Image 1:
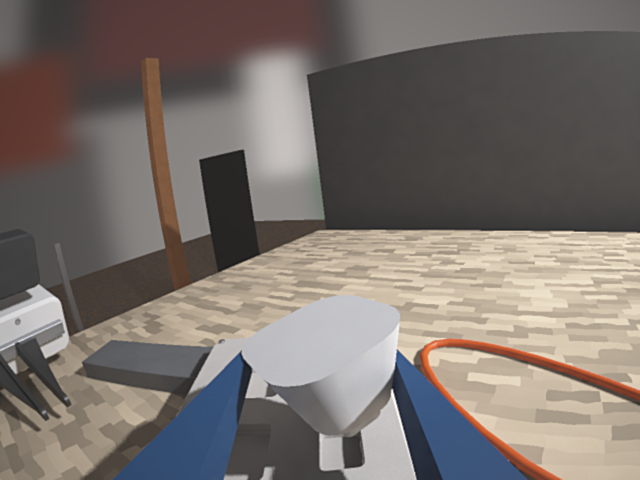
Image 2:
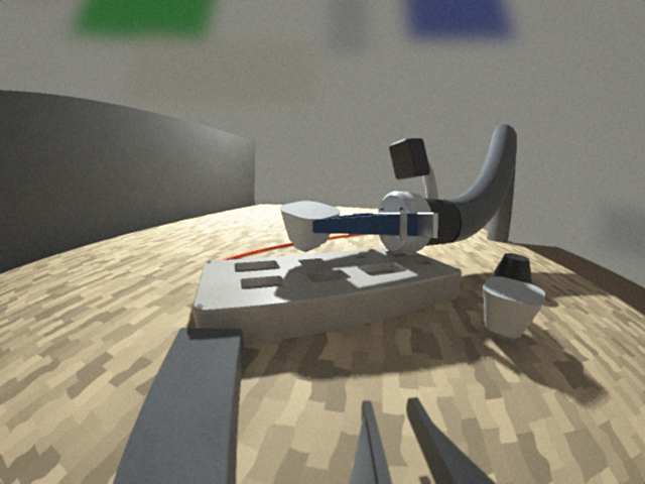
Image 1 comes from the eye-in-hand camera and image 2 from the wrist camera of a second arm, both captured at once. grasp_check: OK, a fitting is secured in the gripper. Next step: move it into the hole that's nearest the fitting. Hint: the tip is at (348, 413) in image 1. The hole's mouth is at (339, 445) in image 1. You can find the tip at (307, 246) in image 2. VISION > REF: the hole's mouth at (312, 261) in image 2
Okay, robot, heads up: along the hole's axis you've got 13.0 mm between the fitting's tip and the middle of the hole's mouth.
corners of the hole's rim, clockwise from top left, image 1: (319, 427), (357, 423), (363, 465), (319, 469)
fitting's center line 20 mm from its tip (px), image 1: (331, 371)
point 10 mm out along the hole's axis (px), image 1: (337, 426)
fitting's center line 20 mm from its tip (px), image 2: (309, 226)
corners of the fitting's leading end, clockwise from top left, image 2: (293, 247), (309, 241), (321, 246), (305, 252)
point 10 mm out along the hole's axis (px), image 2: (312, 250)
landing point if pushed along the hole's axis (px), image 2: (307, 260)
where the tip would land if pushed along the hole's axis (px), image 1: (350, 438)

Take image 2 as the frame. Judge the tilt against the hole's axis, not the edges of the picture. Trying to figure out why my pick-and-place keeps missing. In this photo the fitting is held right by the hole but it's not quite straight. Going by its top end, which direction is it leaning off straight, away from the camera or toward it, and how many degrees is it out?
Toward the camera, 10.7°

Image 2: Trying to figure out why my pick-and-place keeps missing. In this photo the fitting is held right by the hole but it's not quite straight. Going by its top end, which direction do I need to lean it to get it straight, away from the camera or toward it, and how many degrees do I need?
Away from the camera, 10.7°

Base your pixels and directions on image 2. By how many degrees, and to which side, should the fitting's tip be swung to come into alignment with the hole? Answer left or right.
3.6 degrees, right

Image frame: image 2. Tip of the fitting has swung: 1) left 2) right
1

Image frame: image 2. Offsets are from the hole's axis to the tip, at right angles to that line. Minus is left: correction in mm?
4.5 mm

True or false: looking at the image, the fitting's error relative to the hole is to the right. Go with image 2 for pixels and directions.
False

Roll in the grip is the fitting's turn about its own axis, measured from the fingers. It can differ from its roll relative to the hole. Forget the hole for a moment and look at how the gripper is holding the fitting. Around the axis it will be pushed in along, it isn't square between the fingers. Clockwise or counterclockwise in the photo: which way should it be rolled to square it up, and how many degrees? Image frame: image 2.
clockwise, 31.1 degrees

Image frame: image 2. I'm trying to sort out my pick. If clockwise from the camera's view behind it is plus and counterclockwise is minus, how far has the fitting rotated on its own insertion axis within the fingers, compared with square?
-31.1°

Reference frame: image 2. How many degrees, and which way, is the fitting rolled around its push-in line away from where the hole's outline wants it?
31.1° counterclockwise.

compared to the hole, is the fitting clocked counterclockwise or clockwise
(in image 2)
counterclockwise

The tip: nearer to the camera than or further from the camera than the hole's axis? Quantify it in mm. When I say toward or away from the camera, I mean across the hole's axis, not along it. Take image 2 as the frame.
3.1 mm further

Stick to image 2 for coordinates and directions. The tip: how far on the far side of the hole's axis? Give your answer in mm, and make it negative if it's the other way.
3.1
